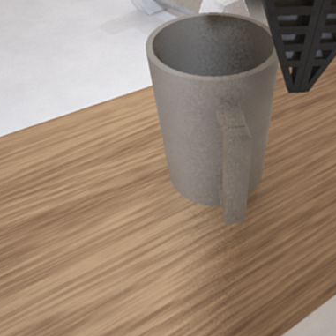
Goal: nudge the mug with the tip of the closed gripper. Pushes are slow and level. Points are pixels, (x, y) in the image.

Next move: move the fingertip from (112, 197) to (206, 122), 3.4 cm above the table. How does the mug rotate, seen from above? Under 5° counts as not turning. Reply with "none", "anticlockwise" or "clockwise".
clockwise

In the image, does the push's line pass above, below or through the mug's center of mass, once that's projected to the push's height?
Above it
